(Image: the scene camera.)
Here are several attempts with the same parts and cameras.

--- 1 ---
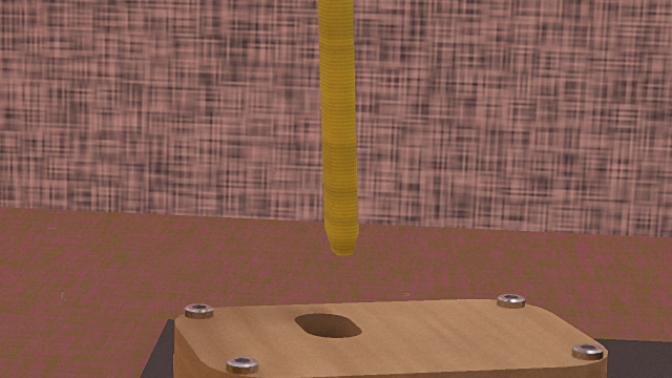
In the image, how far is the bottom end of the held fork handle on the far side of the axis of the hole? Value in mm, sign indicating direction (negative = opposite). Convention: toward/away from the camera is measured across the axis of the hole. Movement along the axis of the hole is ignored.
7

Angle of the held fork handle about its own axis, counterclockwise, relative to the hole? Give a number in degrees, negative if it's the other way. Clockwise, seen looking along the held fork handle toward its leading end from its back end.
-3.8
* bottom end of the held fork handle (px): (341, 251)
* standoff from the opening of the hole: 12 mm

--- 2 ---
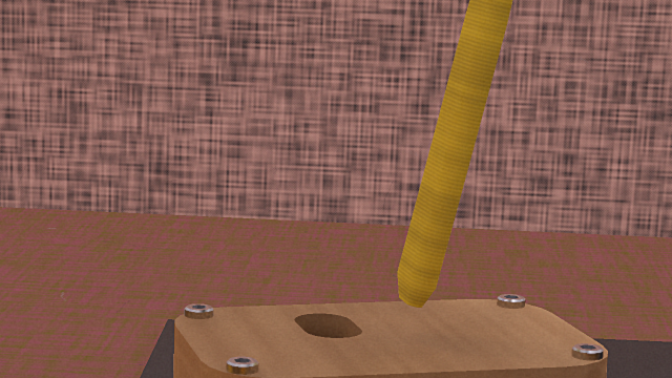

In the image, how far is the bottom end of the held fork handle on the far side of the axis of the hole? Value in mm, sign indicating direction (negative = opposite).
-5

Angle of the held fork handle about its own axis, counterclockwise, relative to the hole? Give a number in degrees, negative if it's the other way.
-0.3
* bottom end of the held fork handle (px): (410, 302)
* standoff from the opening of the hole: 6 mm

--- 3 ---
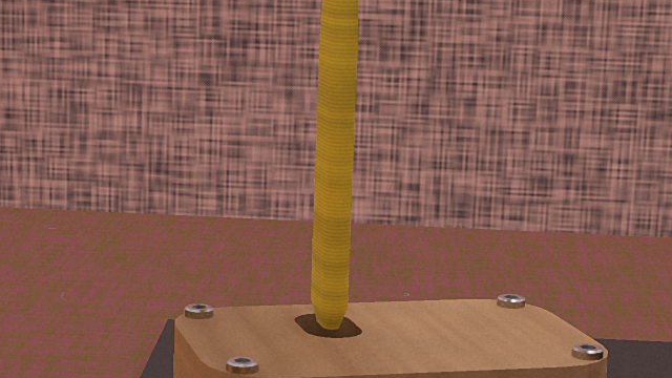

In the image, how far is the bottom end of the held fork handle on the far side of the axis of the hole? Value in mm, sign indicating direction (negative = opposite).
0

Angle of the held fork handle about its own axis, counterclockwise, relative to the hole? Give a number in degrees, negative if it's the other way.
0.0
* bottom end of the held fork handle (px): (328, 324)
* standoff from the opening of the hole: 0 mm

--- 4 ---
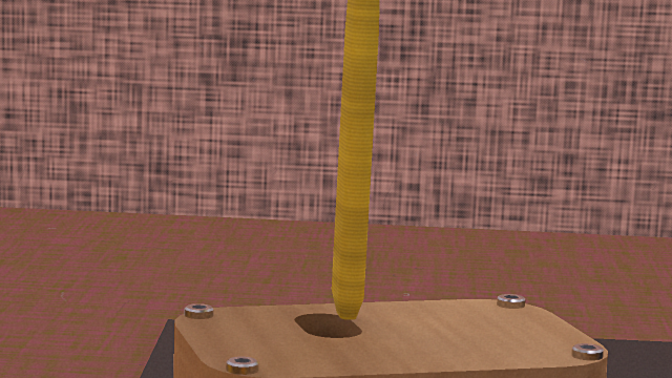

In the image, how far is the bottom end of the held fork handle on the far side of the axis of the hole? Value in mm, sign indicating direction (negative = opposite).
2

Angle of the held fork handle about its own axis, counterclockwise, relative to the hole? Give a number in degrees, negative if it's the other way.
-6.8
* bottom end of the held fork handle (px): (346, 315)
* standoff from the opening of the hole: 1 mm

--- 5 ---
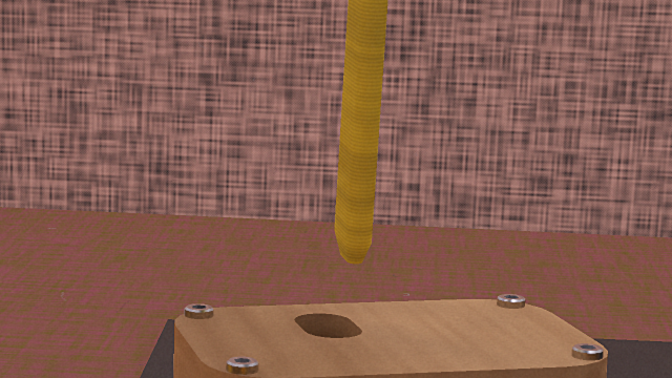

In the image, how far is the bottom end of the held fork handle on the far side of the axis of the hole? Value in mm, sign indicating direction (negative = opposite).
1

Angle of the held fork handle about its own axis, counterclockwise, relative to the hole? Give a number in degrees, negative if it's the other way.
-0.2
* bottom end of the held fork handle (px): (351, 258)
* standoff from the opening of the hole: 12 mm

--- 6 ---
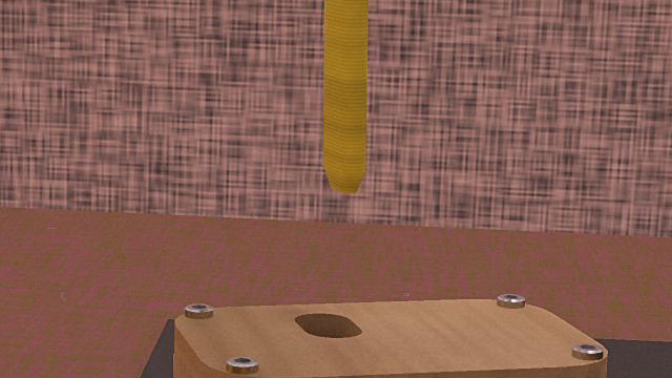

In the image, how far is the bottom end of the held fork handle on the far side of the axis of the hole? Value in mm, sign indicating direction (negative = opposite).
7

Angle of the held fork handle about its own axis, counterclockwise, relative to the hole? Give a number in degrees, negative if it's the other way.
9.3
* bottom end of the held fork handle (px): (343, 190)
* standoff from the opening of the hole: 23 mm

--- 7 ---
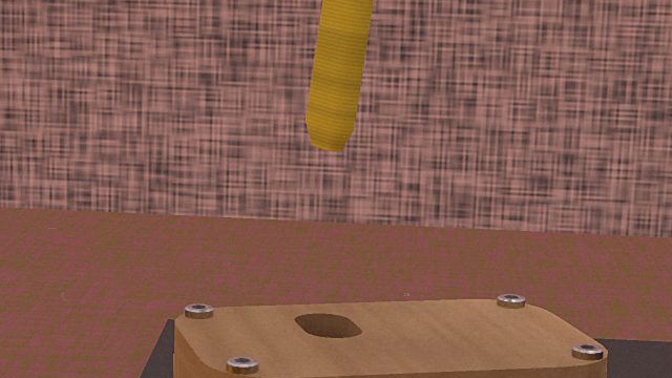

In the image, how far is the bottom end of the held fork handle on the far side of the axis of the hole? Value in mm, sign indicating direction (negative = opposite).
-2

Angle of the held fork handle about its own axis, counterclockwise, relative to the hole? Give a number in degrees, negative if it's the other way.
17.4
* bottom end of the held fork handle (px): (325, 148)
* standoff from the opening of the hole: 32 mm

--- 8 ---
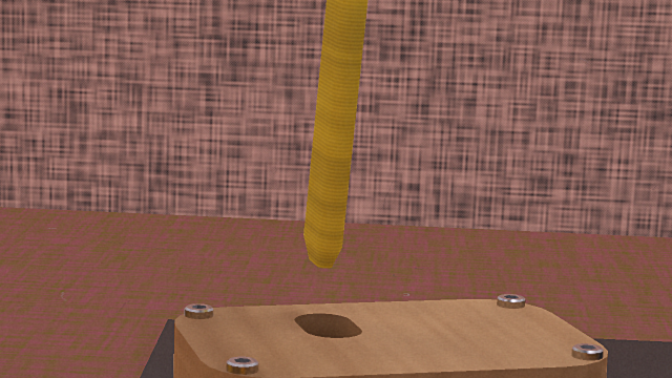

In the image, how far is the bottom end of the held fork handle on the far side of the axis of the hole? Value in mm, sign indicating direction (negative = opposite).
4

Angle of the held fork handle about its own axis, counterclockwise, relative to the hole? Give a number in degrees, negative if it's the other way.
3.6
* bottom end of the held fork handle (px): (320, 262)
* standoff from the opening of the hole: 10 mm
